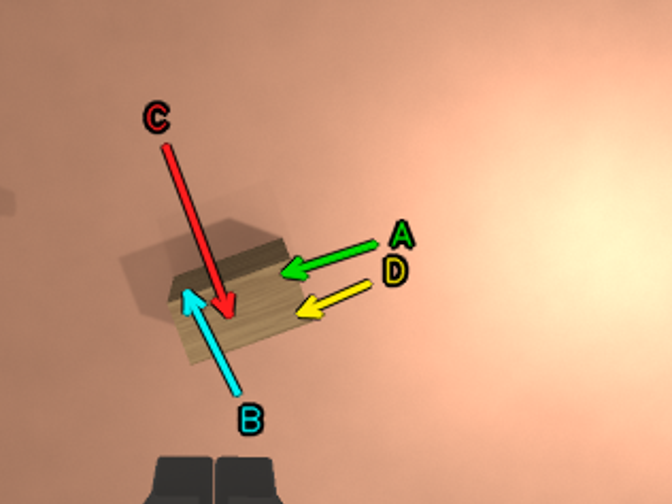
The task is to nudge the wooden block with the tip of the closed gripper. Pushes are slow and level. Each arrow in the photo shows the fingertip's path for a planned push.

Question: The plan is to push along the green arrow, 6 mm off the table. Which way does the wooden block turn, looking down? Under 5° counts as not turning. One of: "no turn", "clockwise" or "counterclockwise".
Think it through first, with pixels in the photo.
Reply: The push goes from (374, 244) to (285, 273).
In the photo, it goes mostly left.
The center of mass is at (239, 297). Projected to the push's height, it's at (238, 289).
The push's line passes through the center of mass.
Pushing left, through the center of mass, slides it with almost no turn.
Answer: no turn
